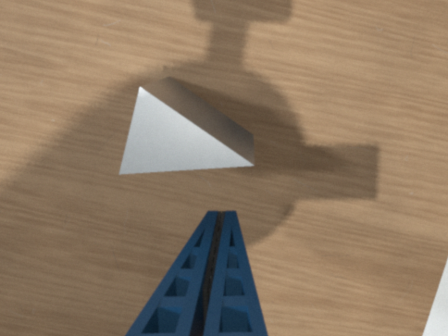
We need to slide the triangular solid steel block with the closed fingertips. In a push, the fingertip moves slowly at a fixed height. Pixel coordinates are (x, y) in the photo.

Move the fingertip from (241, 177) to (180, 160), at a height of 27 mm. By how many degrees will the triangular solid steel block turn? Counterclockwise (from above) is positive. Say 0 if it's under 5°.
0
